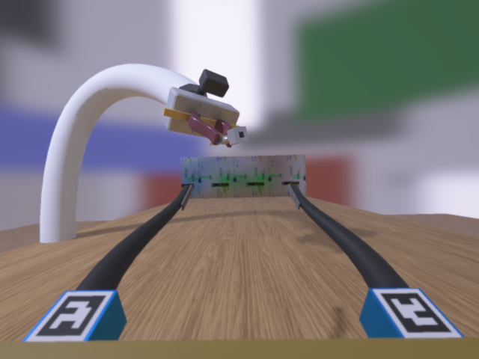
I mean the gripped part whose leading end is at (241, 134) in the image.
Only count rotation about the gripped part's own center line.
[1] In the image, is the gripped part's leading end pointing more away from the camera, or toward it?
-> Toward

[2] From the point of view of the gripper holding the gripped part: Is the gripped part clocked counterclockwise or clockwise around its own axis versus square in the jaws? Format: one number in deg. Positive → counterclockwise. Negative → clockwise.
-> -19
